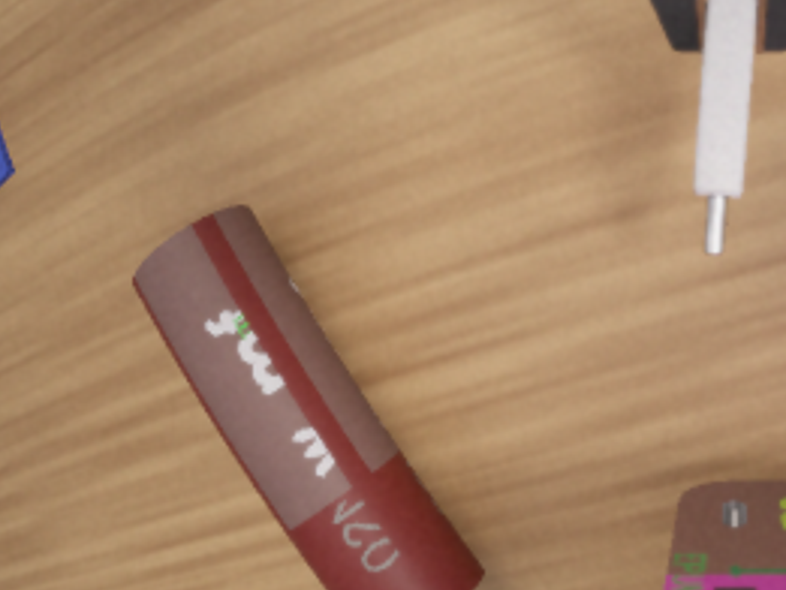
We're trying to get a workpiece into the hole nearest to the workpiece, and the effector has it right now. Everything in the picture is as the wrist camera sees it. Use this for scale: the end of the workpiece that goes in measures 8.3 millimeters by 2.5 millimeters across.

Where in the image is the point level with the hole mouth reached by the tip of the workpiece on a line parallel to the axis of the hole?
(715, 519)

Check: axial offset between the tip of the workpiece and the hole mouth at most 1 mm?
no

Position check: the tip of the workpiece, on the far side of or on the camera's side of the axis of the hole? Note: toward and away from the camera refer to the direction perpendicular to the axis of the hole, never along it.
camera's side

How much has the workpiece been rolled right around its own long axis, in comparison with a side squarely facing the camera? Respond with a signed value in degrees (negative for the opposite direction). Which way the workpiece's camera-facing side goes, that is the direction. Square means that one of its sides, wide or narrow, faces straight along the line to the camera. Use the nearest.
-0.9

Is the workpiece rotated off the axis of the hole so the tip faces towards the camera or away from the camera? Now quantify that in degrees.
towards, 0.3 degrees

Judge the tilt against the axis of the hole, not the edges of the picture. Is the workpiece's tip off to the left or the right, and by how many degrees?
The left, 4.3°

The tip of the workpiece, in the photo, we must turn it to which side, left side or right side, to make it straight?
right

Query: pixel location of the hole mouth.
(734, 513)

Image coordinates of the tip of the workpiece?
(713, 252)

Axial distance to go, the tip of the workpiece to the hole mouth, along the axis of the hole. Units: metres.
0.034 m

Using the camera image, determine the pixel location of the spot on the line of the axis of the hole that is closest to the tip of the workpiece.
(734, 251)
